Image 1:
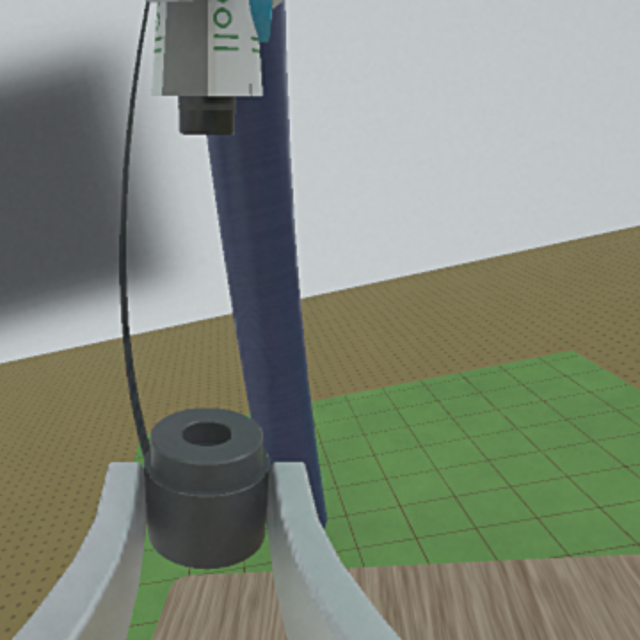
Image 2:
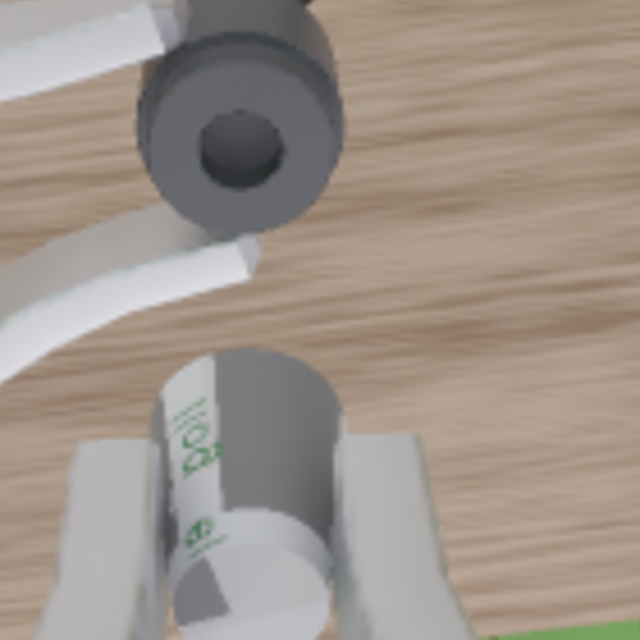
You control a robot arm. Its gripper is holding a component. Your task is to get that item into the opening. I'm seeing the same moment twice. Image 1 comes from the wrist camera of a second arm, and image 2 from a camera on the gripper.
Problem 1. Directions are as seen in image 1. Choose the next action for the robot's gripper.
It's lined up and straight, so push it straight in.
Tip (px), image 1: (206, 133)
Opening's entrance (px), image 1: (206, 432)
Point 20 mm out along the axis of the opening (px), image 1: (206, 336)
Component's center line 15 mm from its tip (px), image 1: (206, 17)
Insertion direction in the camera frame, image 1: [0.00, 0.88, 0.48]
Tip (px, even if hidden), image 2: (246, 398)
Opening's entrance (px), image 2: (240, 151)
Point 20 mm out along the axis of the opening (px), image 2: (242, 228)
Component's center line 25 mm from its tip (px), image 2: (250, 583)
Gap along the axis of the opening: 53.0 mm
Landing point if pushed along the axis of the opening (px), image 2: (240, 151)
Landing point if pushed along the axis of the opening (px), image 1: (206, 432)
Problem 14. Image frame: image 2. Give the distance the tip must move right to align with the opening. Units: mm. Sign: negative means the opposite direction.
0.0
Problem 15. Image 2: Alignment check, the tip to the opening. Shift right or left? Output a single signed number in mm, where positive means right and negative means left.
0.0
